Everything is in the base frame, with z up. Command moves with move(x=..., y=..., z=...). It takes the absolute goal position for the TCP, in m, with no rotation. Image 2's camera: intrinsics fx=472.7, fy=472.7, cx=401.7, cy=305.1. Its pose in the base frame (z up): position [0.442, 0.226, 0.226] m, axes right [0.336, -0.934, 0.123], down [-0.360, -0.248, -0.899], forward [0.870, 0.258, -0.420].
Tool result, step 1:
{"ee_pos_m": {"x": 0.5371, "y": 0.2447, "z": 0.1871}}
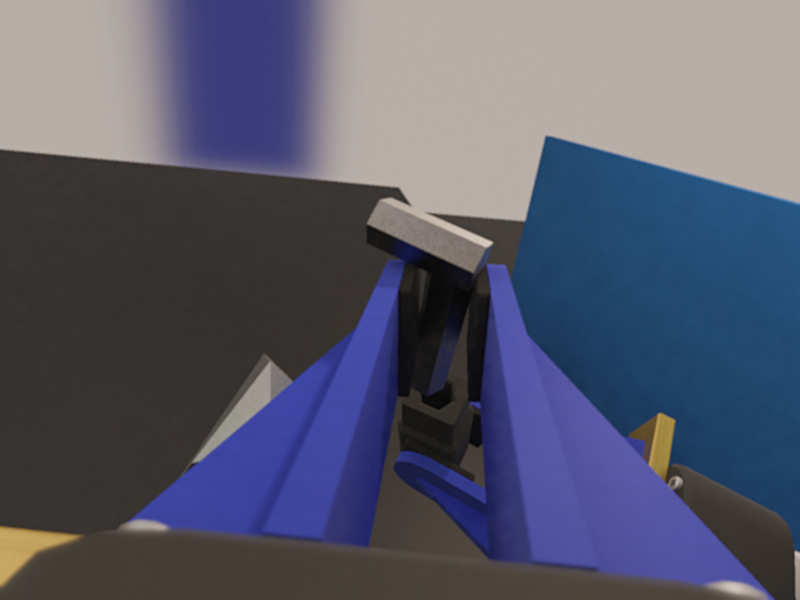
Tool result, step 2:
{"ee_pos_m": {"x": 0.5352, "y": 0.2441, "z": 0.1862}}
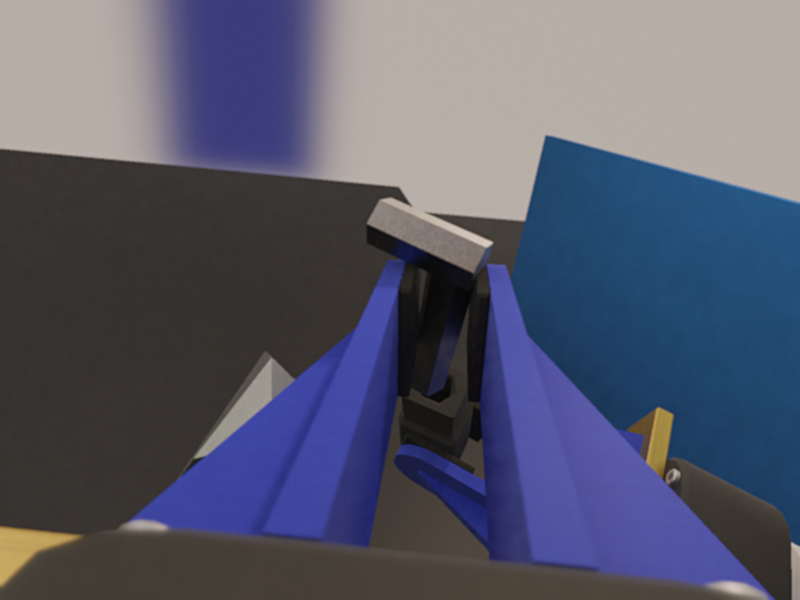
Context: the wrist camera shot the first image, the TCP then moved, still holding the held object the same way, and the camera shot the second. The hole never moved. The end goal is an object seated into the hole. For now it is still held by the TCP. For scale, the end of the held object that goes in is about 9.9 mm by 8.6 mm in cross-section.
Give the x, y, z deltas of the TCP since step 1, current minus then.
{"x": -0.0019, "y": -0.0006, "z": -0.0009}

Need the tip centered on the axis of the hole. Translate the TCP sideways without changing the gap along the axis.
move(x=0.5407, y=0.2428, z=0.1888)
